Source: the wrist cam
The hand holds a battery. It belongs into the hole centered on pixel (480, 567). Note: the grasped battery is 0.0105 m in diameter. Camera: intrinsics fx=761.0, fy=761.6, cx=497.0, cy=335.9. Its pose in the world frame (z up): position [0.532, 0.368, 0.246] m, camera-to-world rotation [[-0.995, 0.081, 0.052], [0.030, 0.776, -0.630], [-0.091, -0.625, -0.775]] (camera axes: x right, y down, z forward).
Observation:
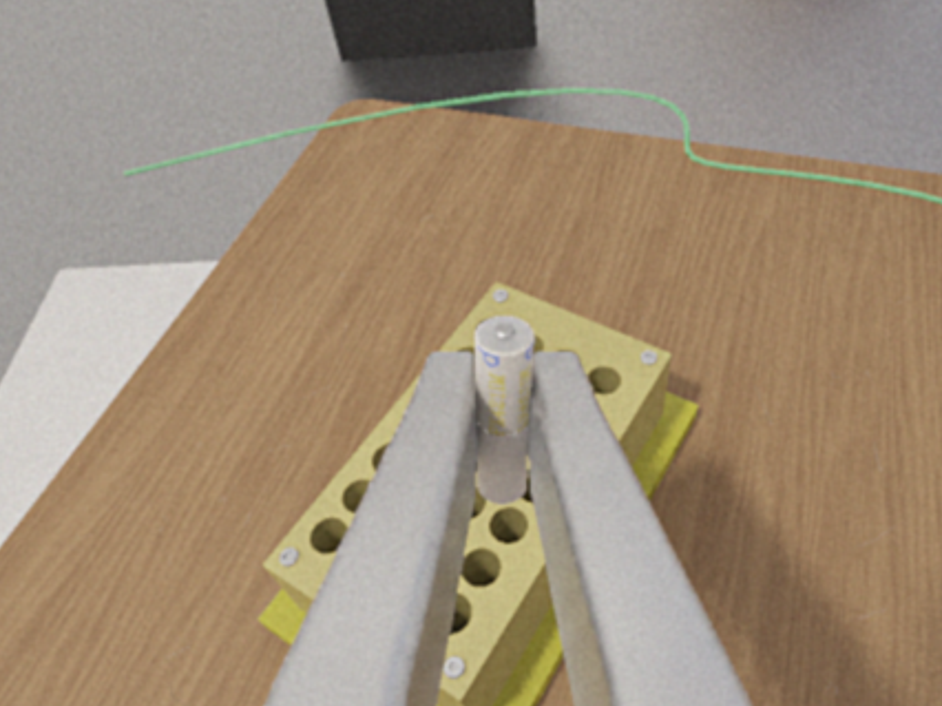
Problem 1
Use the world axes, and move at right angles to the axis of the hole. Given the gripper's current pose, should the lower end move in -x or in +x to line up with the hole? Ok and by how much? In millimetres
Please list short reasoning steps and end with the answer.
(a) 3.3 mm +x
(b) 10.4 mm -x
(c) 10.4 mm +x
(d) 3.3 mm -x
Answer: Move right ≈ -9.5 mm, along [-0.98, -0.19, 0.00]
Move away from the camera ≈ 5.9 mm, along [0.19, -0.98, 0.00]
x: -9.5 × -0.98 + 5.9 × 0.19 = 10.4 mm
Answer: c

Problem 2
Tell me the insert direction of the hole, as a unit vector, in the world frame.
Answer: [0.00, 0.00, -1.00]

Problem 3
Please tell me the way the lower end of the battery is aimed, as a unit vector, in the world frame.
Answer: [0.10, 0.15, -0.98]

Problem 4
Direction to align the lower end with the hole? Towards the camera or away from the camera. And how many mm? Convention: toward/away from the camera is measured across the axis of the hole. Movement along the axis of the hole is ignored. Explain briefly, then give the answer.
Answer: Lower end at (502, 485), hole at (480, 567)
Gap along the axis ≈ 54.0 mm
Pushed straight in, it lands at (519, 579)
Its miss has a component of 21.1 px towards the camera
Scale that way ≈ 3.55 px/mm
Offset = 21.1 / 3.55 = 5.9 mm
Answer: 5.9 mm away

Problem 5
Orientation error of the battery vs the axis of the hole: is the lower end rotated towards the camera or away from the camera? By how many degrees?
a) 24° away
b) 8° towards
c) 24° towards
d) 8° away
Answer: b

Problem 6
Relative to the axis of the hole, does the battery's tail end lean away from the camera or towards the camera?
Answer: Away

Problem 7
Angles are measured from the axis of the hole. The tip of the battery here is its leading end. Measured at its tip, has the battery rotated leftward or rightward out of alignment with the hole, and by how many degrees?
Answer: Leftward, 7°

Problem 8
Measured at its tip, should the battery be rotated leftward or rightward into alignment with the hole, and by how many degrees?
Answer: Rightward, 7°

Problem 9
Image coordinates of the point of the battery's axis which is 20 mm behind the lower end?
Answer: (503, 423)

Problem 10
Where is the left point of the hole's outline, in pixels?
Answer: (460, 572)

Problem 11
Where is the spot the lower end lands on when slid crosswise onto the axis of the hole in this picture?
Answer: (454, 472)

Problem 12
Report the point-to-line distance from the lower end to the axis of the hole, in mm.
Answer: 11.2
